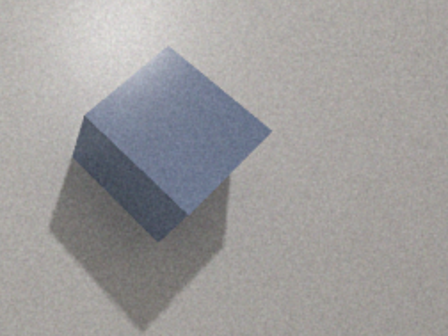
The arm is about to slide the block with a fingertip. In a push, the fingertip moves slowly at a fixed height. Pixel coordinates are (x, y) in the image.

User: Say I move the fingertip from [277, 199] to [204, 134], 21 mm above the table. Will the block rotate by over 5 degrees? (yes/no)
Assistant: yes
